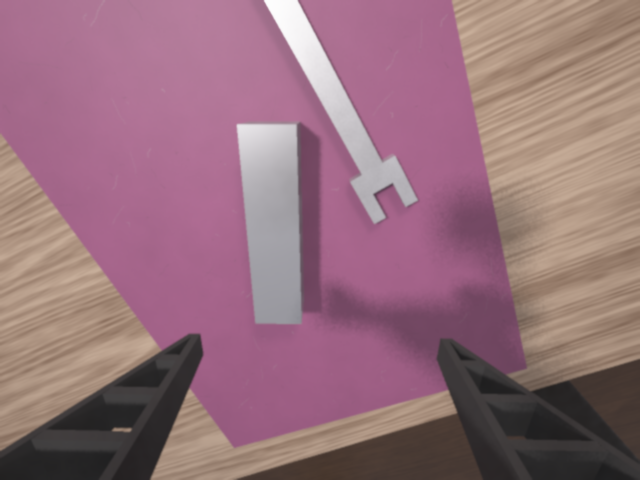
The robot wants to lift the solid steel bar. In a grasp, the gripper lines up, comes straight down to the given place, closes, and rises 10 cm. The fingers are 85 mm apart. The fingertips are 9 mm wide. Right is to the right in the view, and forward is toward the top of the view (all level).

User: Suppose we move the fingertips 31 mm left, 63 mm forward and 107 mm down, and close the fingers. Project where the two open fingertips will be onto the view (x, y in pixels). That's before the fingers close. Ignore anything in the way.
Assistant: [197, 135] and [341, 137]

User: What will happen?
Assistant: It swings in the fingers, since they grip too far from its center of mass.

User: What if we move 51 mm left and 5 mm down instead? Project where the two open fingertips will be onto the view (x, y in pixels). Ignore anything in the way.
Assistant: [71, 334] and [297, 339]

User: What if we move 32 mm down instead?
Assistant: [226, 295] and [415, 298]

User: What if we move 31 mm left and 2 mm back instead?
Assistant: [117, 347] and [351, 351]

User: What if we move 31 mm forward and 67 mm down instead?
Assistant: [238, 205] and [404, 208]

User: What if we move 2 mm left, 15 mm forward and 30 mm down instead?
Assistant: [217, 267] and [416, 271]

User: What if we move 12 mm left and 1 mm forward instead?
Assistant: [168, 342] and [404, 346]

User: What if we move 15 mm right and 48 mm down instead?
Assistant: [266, 278] and [438, 281]

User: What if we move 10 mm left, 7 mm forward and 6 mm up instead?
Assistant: [164, 339] and [417, 343]
